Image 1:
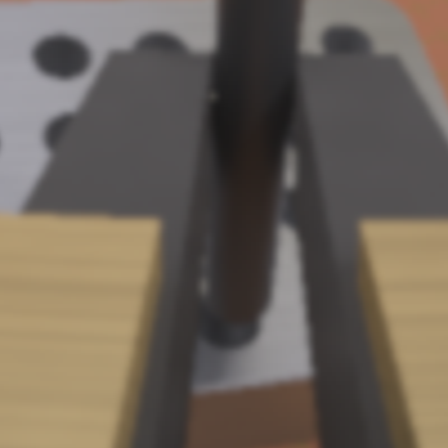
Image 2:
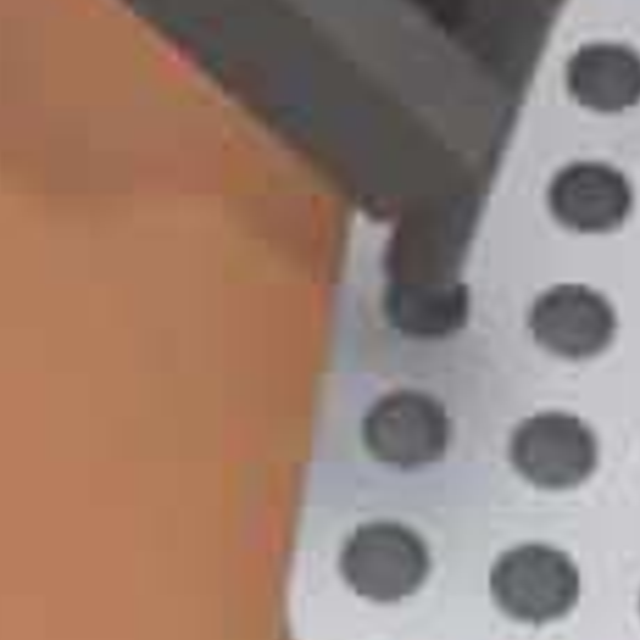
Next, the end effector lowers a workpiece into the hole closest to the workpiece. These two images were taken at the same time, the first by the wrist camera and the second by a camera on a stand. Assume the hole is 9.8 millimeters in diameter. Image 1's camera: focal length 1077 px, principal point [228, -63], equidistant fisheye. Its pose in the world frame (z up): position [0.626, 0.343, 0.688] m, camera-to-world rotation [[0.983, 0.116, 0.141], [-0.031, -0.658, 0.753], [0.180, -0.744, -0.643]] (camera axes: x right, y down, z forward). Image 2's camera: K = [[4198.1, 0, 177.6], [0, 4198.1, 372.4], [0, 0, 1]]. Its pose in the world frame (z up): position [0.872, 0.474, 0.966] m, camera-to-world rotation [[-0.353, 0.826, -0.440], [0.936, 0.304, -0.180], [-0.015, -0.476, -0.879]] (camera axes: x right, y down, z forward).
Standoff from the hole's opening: 7.7 mm
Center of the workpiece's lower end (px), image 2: [421, 263]
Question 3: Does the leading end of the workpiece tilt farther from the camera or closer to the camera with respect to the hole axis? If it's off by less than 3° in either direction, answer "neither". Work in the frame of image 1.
Closer
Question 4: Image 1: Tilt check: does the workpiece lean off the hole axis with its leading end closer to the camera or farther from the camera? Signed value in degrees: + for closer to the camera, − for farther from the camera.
5
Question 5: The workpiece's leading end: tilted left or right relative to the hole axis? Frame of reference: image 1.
Right
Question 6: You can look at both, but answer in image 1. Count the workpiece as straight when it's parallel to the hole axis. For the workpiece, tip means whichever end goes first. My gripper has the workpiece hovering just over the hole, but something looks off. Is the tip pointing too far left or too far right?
Too far right.
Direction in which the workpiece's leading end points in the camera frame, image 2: [-0.16, 0.54, 0.83]
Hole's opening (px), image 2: [427, 301]
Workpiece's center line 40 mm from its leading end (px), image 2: [501, 42]
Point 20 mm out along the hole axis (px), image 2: [434, 209]
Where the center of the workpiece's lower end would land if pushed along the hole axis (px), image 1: [227, 324]
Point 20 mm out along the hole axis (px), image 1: [257, 239]
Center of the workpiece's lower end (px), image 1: [238, 296]
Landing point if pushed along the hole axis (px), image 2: [418, 298]
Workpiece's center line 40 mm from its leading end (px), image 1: [256, 60]
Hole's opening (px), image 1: [227, 318]
